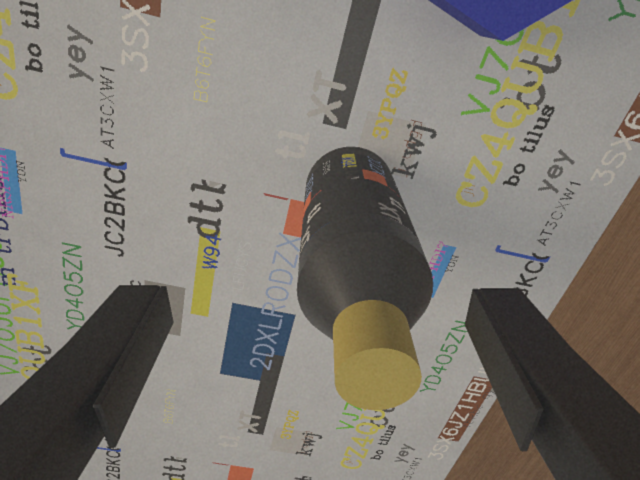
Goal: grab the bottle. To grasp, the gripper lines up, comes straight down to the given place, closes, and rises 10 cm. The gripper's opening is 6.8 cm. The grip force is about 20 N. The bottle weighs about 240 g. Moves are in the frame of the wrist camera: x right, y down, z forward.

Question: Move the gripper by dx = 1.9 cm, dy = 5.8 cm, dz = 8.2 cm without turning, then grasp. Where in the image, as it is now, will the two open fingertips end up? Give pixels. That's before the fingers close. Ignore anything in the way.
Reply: (284, 411) and (445, 412)

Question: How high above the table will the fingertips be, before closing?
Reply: 13.7 cm

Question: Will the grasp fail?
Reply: Yes
